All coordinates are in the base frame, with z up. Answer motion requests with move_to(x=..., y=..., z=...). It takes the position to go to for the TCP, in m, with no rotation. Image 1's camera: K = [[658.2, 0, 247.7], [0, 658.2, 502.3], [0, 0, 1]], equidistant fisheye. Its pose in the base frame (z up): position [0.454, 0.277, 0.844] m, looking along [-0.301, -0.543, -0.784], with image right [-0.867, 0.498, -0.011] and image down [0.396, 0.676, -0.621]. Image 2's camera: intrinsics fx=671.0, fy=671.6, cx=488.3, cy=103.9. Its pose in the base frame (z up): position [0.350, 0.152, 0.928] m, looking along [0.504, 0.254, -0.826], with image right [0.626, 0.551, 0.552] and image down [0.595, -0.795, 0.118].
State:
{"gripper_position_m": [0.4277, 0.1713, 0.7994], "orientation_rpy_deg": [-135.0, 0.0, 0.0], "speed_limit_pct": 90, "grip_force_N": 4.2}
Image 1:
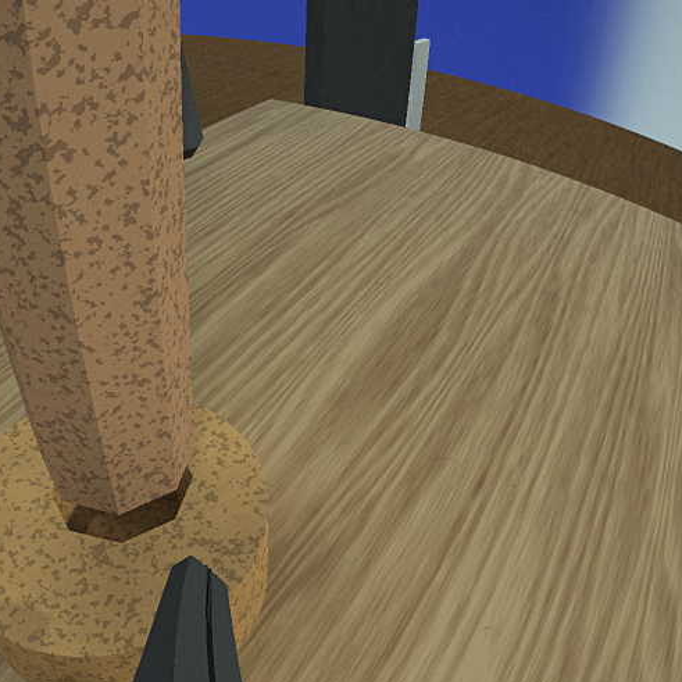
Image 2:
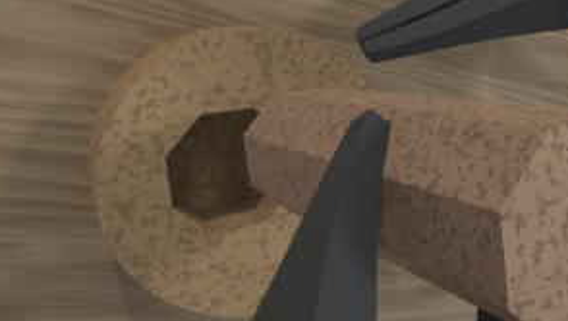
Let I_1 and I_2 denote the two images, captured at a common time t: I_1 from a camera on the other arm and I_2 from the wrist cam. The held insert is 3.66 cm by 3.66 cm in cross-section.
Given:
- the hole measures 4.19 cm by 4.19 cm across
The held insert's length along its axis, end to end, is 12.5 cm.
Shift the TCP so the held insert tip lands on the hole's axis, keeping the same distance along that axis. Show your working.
Now at [0.4277, 0.1713, 0.7994]
Move by [-0.0027, -0.0184, 0.0000]
x: 0.4277 - 0.0027 = 0.4250
y: 0.1713 - 0.0184 = 0.1529
z: 0.7994 + 0.0000 = 0.7994
=> move_to(x=0.4250, y=0.1529, z=0.7994)
